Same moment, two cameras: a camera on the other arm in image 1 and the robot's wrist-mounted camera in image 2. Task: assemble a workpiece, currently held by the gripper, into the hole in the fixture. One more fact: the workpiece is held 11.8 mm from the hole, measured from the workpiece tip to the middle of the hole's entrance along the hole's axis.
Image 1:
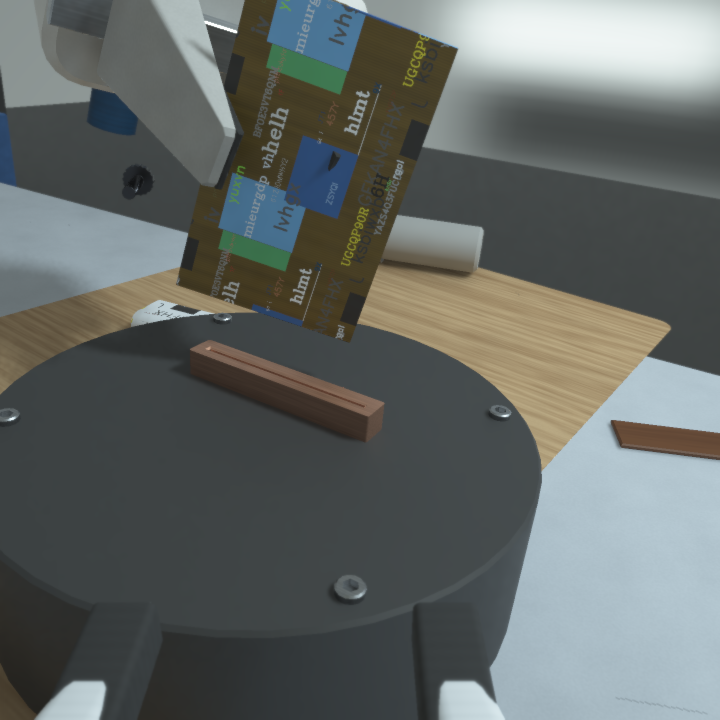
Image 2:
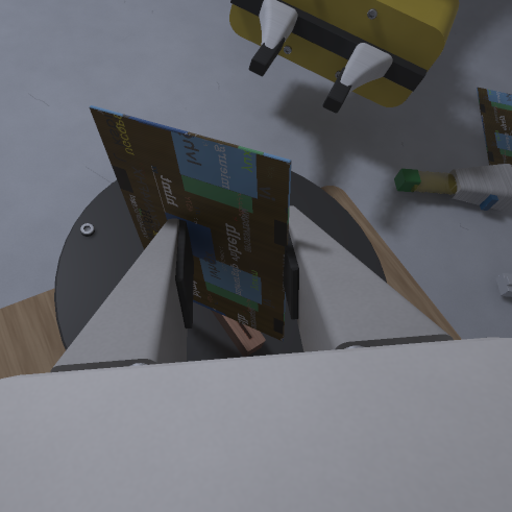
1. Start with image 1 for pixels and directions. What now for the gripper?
Tilt the workpiece's back end 14° to the left, pivoting on its tip. Turn it 27° clockwise, as seen from its back end. Shift the workpiece 5.8 mm to the right and 16.2 mm nearer to the camera. Then slide it straight in.
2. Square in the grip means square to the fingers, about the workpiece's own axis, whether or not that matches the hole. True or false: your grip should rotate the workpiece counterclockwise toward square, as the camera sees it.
True
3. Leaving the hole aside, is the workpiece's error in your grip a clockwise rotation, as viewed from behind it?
Yes
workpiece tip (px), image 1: (264, 313)
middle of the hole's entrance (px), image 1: (282, 374)
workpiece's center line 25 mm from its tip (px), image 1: (287, 236)
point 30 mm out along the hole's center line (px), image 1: (286, 275)
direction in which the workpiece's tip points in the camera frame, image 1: [-0.33, 0.85, 0.41]
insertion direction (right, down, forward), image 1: [-0.08, 0.89, 0.44]
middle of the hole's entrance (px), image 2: (213, 285)
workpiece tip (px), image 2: (217, 311)
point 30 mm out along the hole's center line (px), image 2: (223, 248)
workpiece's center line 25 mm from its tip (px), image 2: (210, 275)
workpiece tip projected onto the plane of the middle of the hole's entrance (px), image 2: (213, 323)
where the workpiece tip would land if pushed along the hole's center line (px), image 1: (263, 349)
